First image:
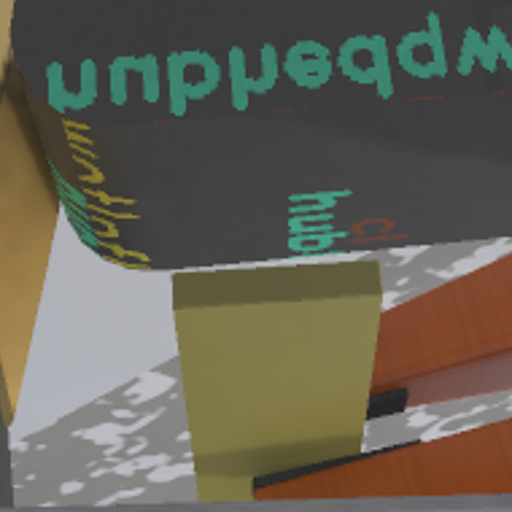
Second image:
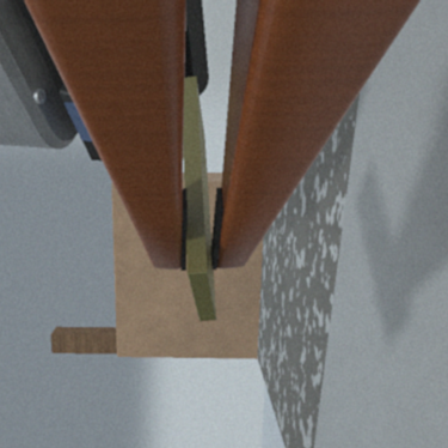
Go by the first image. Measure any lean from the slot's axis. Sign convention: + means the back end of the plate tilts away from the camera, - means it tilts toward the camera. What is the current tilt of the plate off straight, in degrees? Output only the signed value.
-5

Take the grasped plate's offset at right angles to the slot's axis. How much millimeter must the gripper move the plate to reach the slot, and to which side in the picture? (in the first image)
2 mm to the left
